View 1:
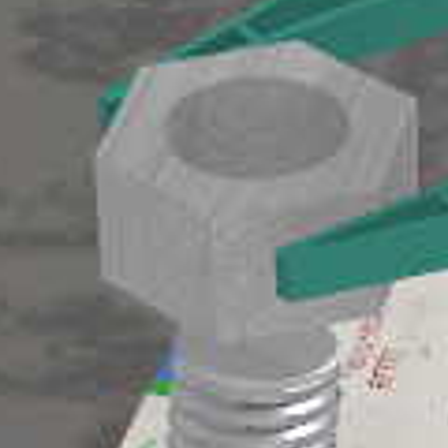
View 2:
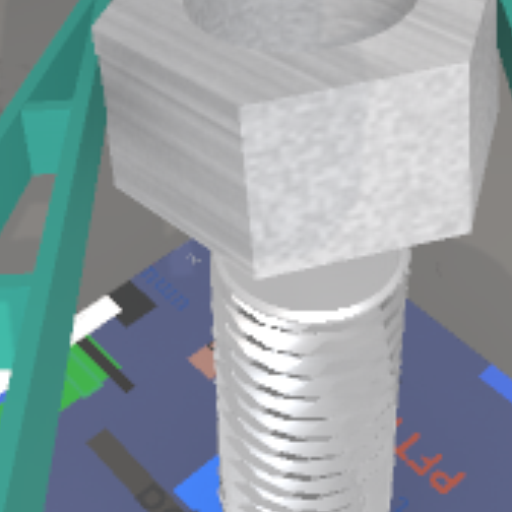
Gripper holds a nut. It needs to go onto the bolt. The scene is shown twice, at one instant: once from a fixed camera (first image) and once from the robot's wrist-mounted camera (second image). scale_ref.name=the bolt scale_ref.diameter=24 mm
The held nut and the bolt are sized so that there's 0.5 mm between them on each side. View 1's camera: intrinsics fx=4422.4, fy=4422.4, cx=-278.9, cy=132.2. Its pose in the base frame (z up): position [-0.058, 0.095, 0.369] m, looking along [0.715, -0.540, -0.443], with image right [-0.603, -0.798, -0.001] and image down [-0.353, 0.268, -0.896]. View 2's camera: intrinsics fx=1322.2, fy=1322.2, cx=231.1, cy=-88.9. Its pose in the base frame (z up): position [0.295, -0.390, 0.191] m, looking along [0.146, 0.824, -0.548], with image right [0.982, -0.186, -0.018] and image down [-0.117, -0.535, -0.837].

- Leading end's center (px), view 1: (260, 252)
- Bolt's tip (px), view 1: (257, 341)
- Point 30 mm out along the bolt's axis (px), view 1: (269, 145)
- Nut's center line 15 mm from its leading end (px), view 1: (257, 160)
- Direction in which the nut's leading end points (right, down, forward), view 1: [0.09, 0.83, 0.54]
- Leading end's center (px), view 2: (311, 148)
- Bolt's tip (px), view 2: (309, 238)
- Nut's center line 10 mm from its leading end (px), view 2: (306, 72)
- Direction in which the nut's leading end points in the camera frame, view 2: [0.08, 0.90, 0.43]
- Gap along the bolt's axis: 13.9 mm
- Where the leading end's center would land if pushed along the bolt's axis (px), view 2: (309, 236)
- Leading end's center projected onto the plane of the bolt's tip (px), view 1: (255, 341)

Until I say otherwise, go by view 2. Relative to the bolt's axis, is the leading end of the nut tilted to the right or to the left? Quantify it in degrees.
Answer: 4.2° right

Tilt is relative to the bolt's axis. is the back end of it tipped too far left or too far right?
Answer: left

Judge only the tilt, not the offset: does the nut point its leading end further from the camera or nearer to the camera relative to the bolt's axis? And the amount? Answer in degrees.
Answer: 7.5° nearer

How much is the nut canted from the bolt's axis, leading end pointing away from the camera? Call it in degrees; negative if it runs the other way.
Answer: -7.5

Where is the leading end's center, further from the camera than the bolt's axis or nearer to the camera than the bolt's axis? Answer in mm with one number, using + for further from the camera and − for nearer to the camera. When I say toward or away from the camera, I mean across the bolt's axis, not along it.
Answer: 0.3
